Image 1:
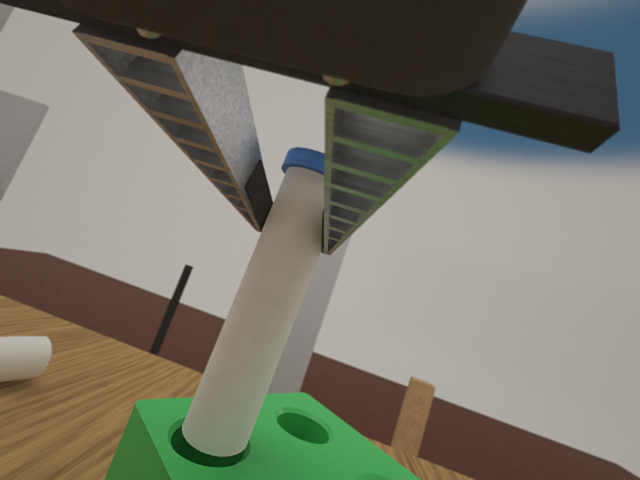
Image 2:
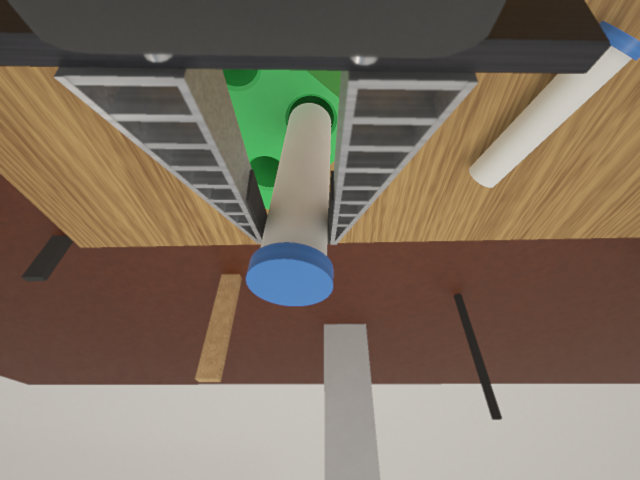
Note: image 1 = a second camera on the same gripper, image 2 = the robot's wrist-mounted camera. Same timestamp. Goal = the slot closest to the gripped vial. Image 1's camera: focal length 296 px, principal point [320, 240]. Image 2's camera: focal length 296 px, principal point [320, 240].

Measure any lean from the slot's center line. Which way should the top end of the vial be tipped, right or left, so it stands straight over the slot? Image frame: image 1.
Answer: It should be tipped left.

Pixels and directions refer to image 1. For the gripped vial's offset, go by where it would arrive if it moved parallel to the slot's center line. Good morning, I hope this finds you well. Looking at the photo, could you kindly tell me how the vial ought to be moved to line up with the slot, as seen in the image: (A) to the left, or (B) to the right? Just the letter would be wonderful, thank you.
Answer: A

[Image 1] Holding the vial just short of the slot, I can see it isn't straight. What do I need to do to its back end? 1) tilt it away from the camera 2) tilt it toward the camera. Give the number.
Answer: 1

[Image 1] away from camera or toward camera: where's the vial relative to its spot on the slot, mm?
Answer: away from camera, 1.7 mm

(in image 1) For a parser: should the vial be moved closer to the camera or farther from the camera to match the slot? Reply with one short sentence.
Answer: It should be moved closer to the camera.
